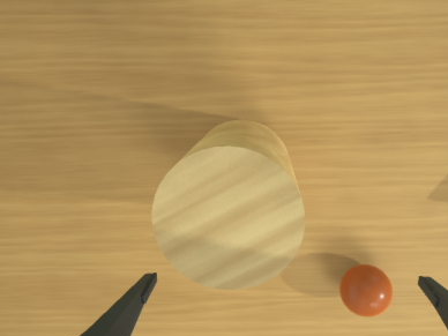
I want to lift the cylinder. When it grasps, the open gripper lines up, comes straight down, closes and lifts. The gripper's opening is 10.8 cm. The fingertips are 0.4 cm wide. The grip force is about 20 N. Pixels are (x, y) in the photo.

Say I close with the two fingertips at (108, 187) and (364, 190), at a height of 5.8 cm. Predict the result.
It's held firmly, and lifts cleanly.
